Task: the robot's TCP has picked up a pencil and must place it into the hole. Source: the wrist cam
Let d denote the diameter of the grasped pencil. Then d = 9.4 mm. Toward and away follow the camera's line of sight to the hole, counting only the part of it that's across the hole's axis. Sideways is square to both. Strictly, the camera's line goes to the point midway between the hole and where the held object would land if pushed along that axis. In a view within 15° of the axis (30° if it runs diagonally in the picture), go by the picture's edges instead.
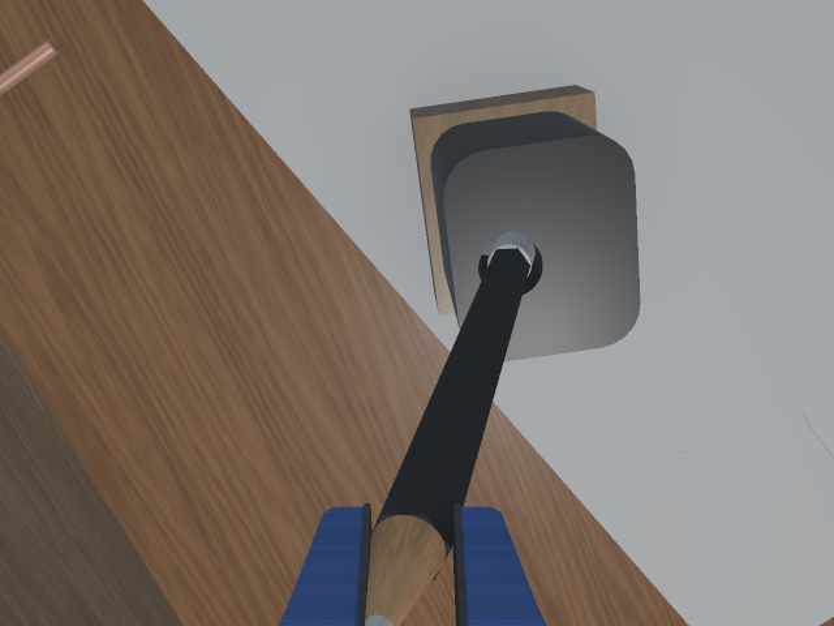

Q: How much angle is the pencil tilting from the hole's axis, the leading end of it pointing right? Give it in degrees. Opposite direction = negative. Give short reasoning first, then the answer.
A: Leading end at (514, 250)
50 mm back along its center line: (485, 332)
If it were straight, that would be at (561, 331)
The difference has a component of 67.6 px left
At about 5.85 px/mm, that's 67.6 / 5.85 = 11.6 mm
Its tail end leans asin(11.6 / 50) = 13° that way, so its leading end points right
Answer: 13

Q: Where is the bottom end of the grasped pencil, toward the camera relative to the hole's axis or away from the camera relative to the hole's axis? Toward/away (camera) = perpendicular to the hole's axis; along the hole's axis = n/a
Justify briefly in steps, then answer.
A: Leading end at (514, 250), hole at (510, 267)
Gap along the axis ≈ 5.4 mm
Pushed straight in, it lands at (511, 243)
Its miss has a component of 20.5 px toward the camera
Scale that way ≈ 4.02 px/mm
Offset = 20.5 / 4.02 = 5.1 mm
Answer: Toward
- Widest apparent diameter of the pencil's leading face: 33 px
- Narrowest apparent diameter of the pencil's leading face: 31 px
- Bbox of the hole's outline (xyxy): [478, 235, 543, 298]
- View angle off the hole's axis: 20°
